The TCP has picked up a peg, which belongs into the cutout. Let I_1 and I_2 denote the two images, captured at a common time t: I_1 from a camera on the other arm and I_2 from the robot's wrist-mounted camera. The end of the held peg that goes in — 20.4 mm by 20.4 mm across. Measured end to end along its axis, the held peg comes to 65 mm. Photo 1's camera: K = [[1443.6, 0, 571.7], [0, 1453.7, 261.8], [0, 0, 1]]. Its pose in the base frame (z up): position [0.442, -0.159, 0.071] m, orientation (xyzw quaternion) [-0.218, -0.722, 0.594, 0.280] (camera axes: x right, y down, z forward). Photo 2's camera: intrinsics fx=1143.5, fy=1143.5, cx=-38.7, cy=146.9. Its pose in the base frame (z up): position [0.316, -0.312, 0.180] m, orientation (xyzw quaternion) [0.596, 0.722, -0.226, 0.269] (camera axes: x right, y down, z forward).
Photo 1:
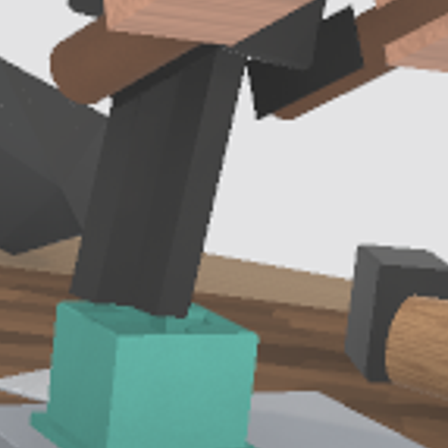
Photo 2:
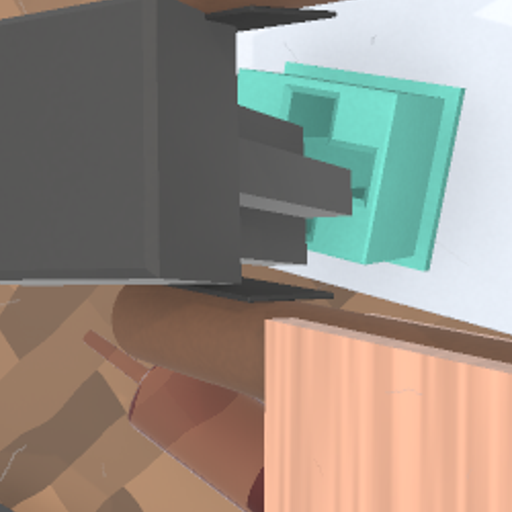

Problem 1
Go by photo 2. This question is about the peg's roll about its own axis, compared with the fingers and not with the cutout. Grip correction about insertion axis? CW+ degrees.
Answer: +5.0°
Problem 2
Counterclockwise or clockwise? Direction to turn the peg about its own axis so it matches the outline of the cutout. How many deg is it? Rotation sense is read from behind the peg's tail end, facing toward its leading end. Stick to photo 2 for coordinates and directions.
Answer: 15.6 degrees clockwise
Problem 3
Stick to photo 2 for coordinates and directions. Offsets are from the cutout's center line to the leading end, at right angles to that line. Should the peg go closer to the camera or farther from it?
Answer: Closer
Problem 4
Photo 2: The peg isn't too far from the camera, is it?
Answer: Yes, it is.
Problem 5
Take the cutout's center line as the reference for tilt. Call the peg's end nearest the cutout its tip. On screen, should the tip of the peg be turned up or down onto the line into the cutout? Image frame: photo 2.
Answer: up
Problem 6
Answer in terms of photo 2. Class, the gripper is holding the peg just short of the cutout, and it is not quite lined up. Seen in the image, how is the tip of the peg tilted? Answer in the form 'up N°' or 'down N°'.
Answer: down 6.5°
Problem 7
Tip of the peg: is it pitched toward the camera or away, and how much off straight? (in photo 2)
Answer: Away, 2.4°
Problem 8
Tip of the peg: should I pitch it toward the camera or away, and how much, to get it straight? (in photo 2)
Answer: Toward, 2.4°
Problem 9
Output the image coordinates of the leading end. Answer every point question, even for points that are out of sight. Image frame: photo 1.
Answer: [130, 301]
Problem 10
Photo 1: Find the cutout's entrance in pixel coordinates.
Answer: [157, 317]
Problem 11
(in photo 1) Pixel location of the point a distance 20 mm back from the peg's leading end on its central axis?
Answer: [157, 185]
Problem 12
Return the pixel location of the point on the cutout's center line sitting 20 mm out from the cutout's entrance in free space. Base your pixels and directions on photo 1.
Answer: [170, 201]
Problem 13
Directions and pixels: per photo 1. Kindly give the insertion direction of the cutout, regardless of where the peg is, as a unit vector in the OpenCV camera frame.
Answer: [-0.15, 0.98, 0.14]
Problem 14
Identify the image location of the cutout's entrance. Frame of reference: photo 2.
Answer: [298, 162]
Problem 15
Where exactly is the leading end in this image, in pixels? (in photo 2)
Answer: [283, 196]
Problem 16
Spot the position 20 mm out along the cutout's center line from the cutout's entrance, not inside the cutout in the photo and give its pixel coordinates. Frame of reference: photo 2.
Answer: [234, 163]
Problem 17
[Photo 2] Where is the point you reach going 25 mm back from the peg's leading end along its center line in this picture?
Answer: [206, 179]
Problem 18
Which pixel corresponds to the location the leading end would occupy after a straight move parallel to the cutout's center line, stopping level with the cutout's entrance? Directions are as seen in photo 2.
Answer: [291, 196]
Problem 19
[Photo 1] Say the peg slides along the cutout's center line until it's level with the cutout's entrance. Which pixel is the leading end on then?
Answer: [129, 317]
